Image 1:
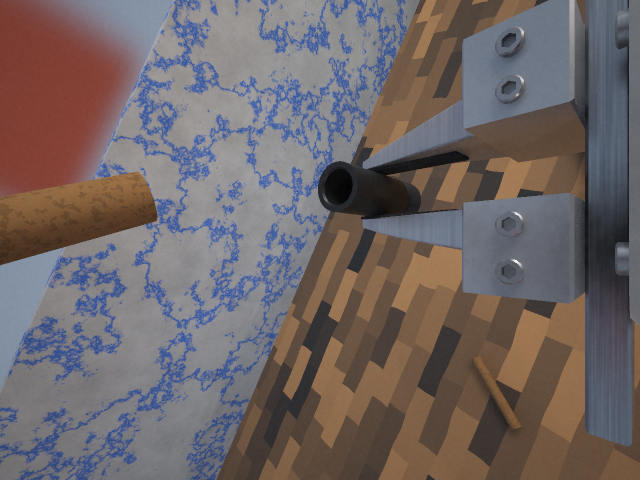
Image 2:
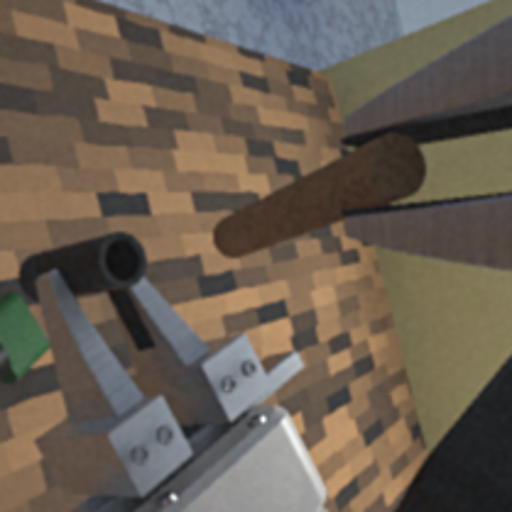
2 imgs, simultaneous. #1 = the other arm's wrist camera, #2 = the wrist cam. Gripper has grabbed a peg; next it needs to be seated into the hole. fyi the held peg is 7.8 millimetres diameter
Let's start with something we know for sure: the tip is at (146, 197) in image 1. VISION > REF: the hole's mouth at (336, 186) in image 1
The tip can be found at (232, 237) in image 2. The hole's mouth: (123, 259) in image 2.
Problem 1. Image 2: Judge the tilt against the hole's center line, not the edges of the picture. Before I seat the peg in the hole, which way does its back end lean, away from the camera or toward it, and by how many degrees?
Toward the camera, by 22 degrees.

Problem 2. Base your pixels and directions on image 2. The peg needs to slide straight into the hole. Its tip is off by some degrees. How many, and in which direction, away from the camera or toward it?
22 degrees, away from the camera.

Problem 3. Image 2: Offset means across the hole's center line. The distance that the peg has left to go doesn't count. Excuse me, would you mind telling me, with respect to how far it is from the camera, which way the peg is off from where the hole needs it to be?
Too near the camera

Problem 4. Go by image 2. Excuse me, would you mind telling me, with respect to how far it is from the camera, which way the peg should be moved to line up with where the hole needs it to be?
Farther from the camera

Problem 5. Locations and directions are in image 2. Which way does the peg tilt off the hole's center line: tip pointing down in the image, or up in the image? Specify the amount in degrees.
down, 4°
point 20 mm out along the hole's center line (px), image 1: (277, 173)
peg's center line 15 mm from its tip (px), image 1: (18, 226)
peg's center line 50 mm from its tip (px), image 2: (378, 174)
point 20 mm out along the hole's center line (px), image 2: (178, 247)
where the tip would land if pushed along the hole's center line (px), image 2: (95, 267)
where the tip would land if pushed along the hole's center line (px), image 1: (332, 216)
